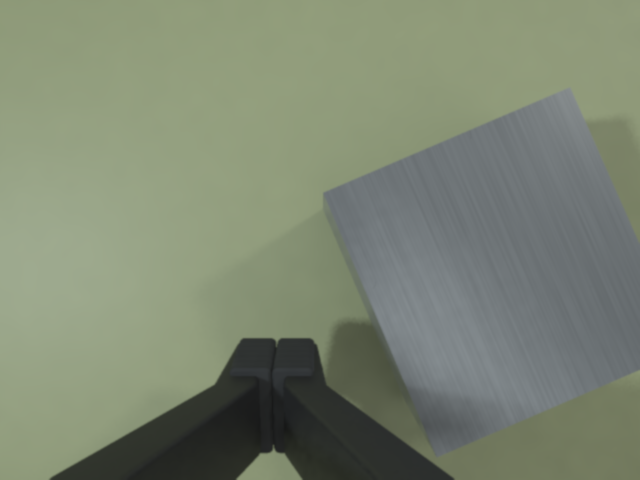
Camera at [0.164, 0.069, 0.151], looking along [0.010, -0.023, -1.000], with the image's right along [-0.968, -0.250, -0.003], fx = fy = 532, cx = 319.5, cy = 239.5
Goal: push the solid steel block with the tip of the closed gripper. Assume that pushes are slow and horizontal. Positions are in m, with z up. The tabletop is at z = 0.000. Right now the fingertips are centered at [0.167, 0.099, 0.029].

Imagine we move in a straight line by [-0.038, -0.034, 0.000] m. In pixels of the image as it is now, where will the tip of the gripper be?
[474, 271]

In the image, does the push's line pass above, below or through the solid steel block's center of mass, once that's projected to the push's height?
Through it

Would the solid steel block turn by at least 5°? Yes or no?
No
